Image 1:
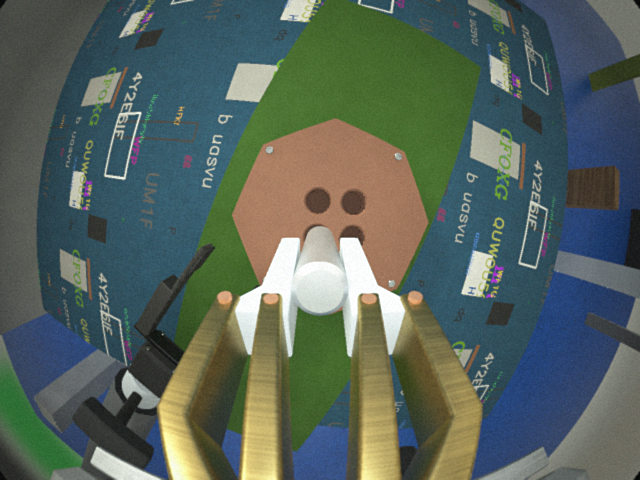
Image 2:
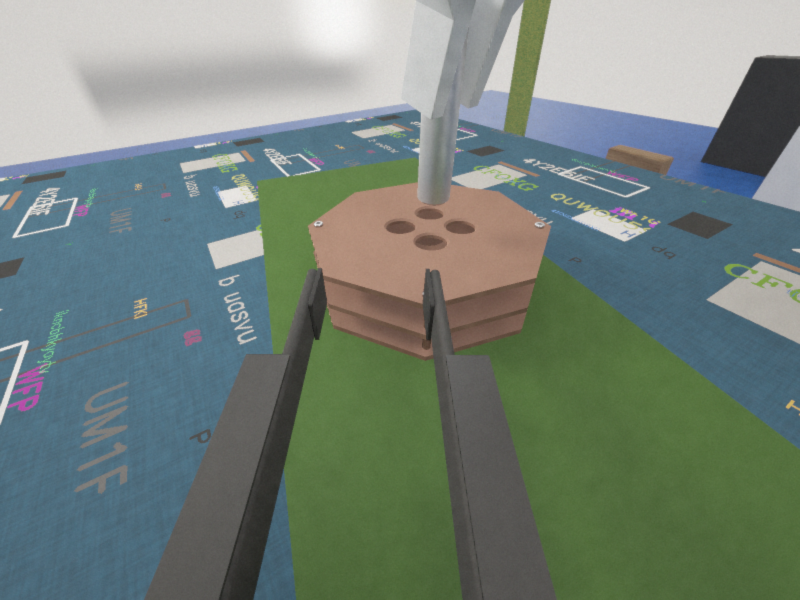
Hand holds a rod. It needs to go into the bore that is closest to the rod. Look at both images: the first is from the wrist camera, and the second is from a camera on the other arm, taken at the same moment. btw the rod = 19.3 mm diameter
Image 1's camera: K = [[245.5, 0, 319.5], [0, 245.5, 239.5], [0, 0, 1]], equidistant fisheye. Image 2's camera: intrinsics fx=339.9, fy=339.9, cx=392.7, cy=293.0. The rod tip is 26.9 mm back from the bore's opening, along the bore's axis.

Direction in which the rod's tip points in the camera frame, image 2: [0.00, 0.74, 0.67]
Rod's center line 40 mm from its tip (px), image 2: [438, 129]
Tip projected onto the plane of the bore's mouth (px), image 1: [319, 235]
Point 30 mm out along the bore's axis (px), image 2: [433, 196]
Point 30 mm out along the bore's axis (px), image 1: [316, 242]
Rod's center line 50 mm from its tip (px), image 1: [319, 257]
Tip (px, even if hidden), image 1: [319, 239]
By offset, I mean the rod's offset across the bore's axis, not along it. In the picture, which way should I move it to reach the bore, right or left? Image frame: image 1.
left
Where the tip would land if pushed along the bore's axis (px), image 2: [431, 238]
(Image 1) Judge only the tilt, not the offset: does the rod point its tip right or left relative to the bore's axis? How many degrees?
Right, 0.8°
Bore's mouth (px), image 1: [316, 237]
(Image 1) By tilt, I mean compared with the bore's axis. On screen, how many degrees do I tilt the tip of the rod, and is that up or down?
3.3°, down
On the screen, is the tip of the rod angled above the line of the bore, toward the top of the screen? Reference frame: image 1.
Yes
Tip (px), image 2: [433, 199]
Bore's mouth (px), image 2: [431, 241]
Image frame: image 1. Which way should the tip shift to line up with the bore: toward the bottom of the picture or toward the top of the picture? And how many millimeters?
Down, 1.6 mm
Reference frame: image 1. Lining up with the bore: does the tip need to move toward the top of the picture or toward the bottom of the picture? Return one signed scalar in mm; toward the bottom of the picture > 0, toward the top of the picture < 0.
1.6
